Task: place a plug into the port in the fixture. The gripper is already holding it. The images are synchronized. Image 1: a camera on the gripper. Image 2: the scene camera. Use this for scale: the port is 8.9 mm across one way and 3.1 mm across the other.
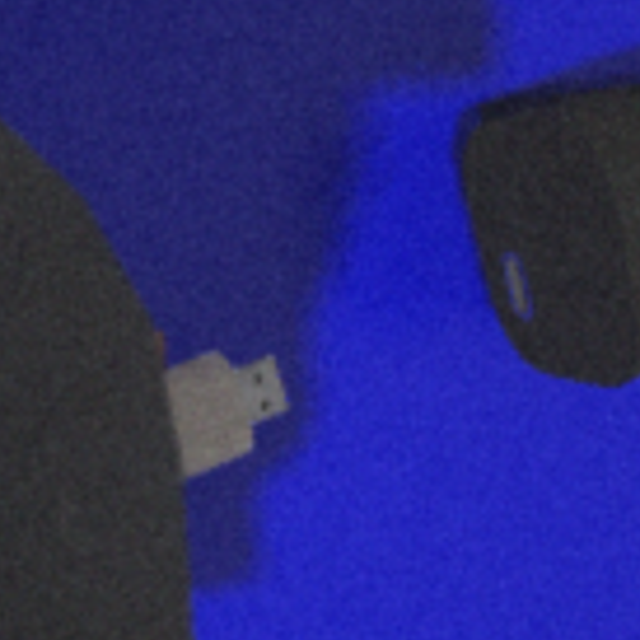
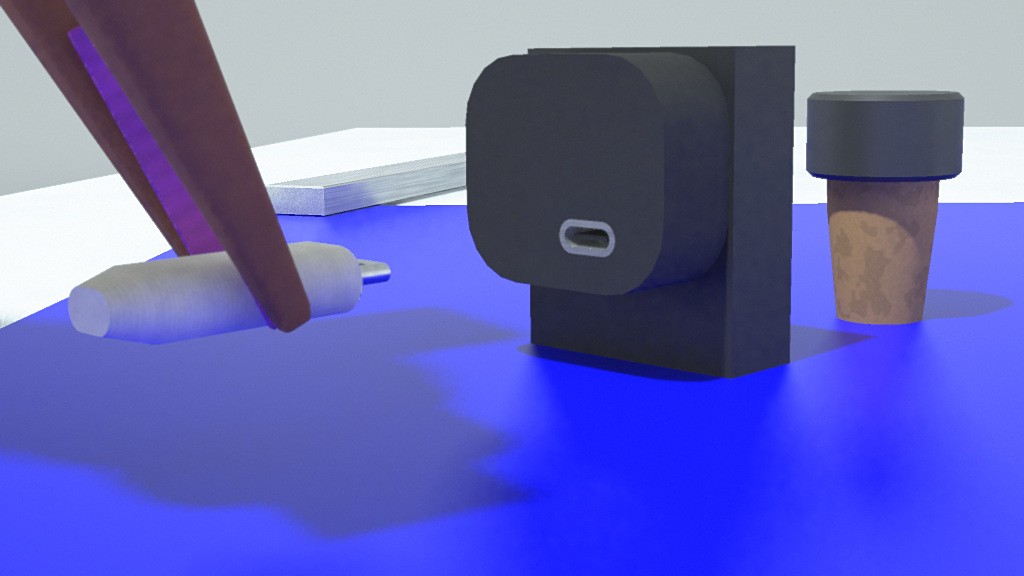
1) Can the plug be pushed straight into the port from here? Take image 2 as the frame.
Yes. It's lined up and straight, so slide it straight in.

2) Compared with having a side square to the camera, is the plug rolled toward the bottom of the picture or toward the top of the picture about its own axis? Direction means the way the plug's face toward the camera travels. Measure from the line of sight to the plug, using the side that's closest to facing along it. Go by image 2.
Down
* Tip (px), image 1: (279, 382)
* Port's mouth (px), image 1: (517, 285)
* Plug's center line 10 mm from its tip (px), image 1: (213, 408)
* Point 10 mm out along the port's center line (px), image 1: (465, 306)
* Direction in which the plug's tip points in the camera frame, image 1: [0.85, -0.34, 0.39]
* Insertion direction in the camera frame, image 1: [0.85, -0.34, 0.39]
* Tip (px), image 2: (370, 269)
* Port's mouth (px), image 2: (586, 237)
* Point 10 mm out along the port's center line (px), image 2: (540, 244)
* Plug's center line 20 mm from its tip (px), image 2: (242, 288)
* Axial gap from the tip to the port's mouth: 41.7 mm
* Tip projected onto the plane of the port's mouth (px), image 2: (587, 238)
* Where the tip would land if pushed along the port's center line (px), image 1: (517, 285)
